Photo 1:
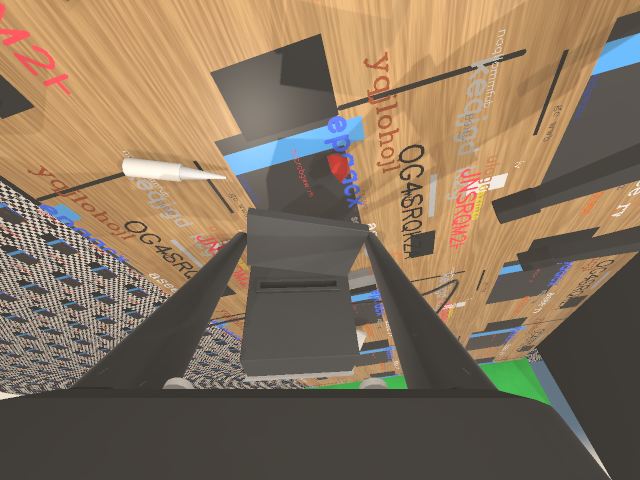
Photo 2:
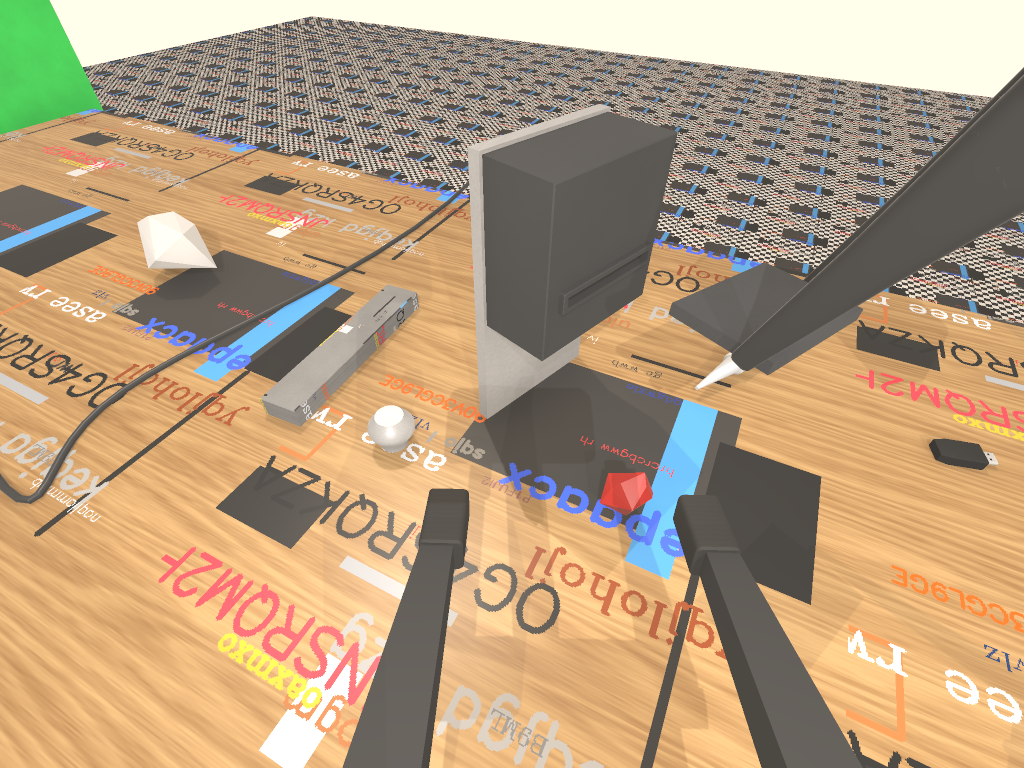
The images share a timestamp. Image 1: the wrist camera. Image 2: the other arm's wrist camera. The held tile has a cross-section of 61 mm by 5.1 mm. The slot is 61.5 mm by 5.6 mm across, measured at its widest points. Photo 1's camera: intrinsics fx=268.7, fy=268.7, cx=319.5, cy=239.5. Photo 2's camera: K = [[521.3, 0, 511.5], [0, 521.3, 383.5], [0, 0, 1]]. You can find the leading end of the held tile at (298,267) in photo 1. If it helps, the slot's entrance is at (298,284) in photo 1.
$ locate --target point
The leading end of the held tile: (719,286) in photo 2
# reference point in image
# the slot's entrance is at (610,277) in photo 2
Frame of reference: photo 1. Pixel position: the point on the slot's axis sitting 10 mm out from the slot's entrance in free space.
(298,277)

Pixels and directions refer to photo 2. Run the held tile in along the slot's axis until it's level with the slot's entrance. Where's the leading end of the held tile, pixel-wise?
(617,240)

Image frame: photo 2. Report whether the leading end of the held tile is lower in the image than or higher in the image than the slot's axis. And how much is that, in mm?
Higher, 15.9 mm

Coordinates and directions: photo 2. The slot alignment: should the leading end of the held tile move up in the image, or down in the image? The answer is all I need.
Down

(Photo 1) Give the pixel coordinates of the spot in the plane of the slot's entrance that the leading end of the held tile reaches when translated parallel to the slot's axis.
(298,306)

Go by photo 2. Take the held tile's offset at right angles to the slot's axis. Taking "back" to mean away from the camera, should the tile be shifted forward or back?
back

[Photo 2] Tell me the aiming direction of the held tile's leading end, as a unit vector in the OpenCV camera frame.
[-0.60, -0.55, 0.58]

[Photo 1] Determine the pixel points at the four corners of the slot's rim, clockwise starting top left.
(259,282), (336,280), (336,286), (259,288)

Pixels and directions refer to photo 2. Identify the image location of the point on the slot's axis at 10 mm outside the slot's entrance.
(627,286)

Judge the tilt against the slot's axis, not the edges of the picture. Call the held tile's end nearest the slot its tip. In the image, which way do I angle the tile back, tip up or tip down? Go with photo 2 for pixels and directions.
Tip down

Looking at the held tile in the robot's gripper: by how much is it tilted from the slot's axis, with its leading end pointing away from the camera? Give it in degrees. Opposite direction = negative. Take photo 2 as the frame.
+7

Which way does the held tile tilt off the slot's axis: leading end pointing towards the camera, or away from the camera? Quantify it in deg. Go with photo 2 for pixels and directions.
Away, 7°

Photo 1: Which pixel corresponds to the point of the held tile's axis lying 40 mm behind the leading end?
(309,223)

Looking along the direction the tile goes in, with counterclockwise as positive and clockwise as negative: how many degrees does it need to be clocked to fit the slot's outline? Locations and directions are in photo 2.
4°

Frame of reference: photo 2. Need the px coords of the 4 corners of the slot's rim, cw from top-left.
(568,298), (649,249), (647,259), (567,308)

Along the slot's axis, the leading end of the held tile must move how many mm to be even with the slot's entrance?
50.9 mm
